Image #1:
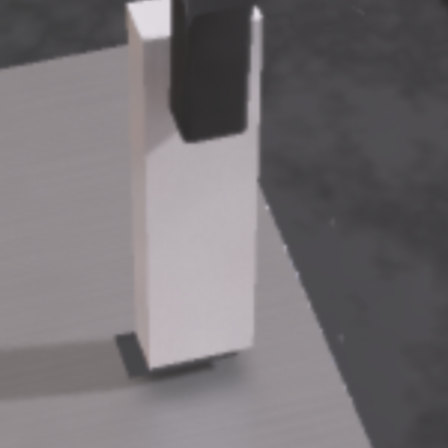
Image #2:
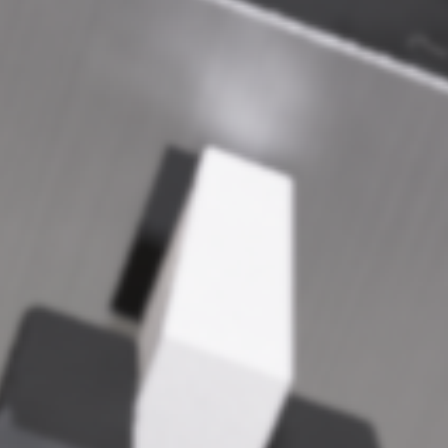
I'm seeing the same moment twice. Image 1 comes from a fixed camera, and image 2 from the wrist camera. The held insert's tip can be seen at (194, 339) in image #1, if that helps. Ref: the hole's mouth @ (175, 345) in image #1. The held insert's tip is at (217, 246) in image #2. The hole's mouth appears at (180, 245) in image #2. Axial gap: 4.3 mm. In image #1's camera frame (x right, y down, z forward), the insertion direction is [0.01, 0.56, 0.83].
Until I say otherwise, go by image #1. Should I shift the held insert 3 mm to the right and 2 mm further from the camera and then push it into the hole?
No. That move goes the wrong way. Tilt the held insert's rear end 3° nearer to the camera, pivoting on its leading end. Shift the held insert 3 mm to the left and 2 mm further from the camera. Then push it straight in.
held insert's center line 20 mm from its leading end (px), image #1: (194, 249)
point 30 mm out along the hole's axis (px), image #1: (176, 216)
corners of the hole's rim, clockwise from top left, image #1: (113, 335), (220, 313), (237, 355), (129, 378)
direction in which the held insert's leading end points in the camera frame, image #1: [0.02, 0.59, 0.80]
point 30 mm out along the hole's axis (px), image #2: (176, 330)
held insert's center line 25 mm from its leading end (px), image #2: (207, 312)
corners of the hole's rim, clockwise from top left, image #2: (167, 143), (258, 177), (194, 344), (105, 312)
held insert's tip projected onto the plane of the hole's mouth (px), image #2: (217, 236)
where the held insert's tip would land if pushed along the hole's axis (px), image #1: (193, 356)

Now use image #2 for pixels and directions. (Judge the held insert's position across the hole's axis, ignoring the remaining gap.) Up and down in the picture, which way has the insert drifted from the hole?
Up
